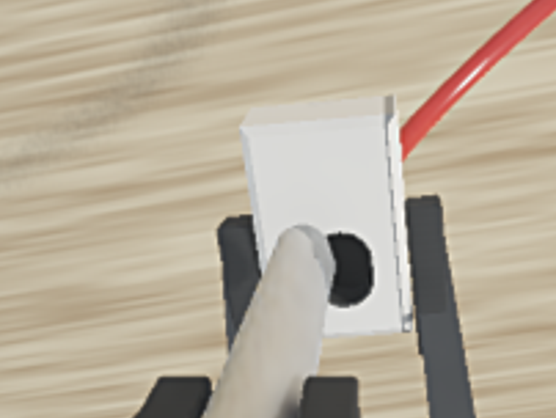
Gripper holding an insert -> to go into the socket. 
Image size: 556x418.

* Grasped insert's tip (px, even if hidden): (308, 252)
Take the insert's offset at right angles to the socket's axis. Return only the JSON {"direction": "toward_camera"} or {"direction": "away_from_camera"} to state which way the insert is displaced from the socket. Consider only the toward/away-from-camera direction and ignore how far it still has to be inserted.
{"direction": "toward_camera"}
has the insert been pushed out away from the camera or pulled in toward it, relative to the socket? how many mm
pulled in toward the camera, 4.2 mm
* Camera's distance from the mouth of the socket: 15.3 cm
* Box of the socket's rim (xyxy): [313, 234, 371, 304]
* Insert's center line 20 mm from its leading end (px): (292, 310)
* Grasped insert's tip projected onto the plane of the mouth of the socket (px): (311, 238)
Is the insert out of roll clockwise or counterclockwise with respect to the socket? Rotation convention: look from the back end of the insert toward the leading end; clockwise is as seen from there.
Counterclockwise
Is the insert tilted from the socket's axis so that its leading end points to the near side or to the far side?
Near side
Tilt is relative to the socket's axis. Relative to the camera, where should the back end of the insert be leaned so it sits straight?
Toward the camera
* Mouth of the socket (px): (342, 270)
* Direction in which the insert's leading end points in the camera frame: [0.03, -0.51, 0.86]
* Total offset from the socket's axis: 7.1 mm
